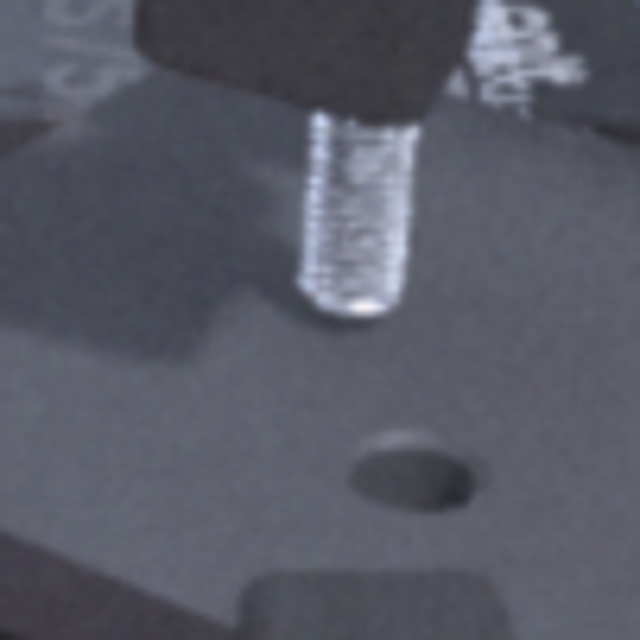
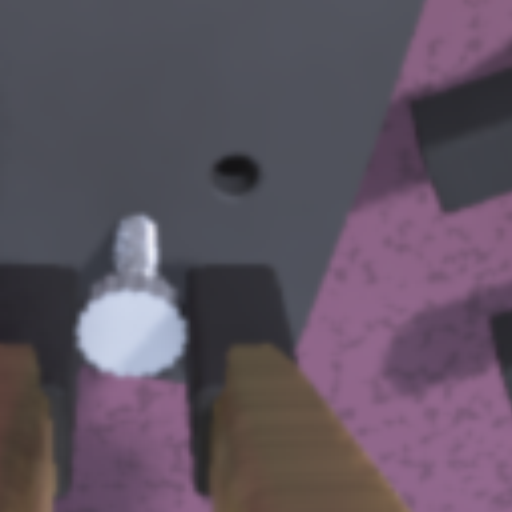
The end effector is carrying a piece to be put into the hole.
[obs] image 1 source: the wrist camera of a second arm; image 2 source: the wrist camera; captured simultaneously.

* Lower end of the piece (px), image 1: x=350, y=292
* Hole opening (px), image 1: x=414, y=471
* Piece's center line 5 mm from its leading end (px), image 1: x=358, y=202
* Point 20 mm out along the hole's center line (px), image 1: x=448, y=78
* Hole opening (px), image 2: x=235, y=177
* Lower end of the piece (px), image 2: x=136, y=232
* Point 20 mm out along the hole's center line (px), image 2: x=247, y=267
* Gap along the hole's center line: 2 mm
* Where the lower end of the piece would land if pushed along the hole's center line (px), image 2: x=137, y=225
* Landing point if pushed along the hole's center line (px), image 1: x=348, y=319

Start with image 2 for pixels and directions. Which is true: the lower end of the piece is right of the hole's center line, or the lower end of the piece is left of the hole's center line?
Left

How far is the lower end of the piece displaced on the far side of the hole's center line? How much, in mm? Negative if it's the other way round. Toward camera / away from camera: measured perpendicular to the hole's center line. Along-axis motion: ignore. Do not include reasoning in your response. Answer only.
6

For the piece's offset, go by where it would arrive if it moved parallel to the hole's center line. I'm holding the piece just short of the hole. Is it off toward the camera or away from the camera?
It's off away from the camera.
